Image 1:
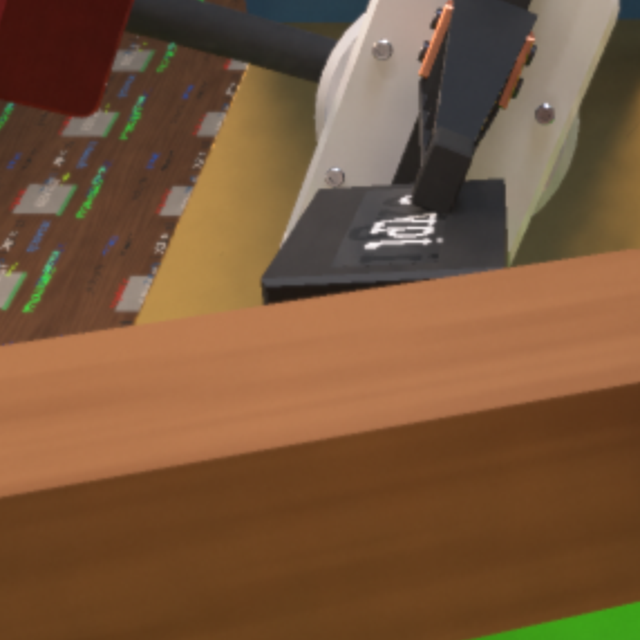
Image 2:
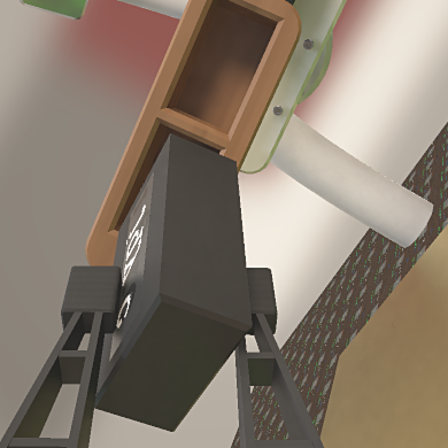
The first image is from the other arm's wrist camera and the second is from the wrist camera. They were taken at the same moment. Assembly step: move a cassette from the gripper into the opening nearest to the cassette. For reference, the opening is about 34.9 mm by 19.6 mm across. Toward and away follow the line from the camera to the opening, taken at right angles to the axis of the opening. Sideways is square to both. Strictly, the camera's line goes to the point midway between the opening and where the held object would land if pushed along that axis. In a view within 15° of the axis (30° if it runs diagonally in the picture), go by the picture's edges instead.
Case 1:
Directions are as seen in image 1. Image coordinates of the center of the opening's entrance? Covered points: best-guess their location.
(447, 380)
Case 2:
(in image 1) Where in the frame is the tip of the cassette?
(385, 339)
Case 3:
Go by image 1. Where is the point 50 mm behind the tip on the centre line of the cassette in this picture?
(410, 247)
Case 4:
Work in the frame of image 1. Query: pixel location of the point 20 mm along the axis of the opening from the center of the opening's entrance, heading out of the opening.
(399, 299)
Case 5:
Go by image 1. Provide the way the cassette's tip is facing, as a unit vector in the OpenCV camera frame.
[-0.12, 0.29, -0.95]
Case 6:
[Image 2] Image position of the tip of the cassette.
(175, 195)
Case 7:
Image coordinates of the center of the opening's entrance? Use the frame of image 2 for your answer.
(165, 191)
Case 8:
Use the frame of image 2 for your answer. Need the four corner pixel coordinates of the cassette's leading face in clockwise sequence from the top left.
(172, 135), (231, 160), (178, 248), (123, 227)
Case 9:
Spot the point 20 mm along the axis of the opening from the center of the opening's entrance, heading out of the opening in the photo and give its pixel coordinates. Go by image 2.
(155, 200)
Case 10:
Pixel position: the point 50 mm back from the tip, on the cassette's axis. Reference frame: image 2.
(168, 331)
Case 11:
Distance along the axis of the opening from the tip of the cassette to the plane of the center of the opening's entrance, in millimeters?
17.2 mm
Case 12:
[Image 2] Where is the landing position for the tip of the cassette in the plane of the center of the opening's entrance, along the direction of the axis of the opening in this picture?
(183, 188)
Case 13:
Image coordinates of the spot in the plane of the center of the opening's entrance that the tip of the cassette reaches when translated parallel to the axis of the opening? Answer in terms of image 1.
(425, 411)
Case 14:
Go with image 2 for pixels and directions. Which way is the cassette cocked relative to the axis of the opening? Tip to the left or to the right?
left
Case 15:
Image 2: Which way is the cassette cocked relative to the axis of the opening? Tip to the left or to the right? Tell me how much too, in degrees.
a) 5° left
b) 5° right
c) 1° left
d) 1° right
a
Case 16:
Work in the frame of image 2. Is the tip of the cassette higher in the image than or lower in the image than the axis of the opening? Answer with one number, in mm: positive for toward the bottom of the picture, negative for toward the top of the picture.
-0.9
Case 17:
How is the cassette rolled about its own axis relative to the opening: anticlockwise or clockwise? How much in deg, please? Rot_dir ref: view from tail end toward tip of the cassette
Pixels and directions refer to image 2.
clockwise, 3°
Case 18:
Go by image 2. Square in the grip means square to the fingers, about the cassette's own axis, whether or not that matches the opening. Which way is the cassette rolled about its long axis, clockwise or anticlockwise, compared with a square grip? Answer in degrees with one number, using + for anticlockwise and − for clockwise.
-25
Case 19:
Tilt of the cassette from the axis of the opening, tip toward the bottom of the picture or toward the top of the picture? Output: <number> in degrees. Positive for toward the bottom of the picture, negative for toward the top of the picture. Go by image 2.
-27
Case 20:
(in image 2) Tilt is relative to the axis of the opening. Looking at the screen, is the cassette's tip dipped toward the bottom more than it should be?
No
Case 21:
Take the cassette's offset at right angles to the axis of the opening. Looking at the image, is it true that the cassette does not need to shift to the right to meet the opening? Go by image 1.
No
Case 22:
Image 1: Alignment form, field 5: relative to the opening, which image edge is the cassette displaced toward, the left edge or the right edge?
Left edge
